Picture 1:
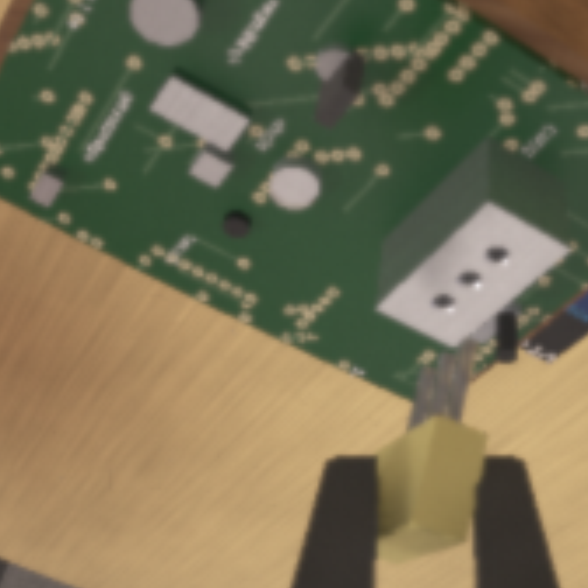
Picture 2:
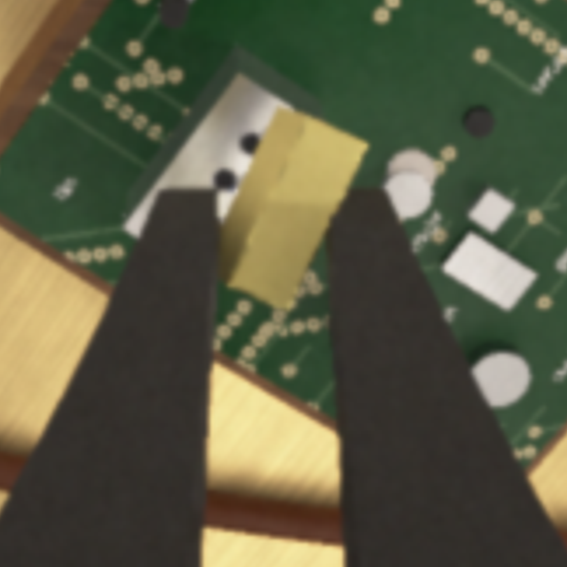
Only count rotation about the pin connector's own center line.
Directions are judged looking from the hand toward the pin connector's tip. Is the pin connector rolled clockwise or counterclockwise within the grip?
clockwise
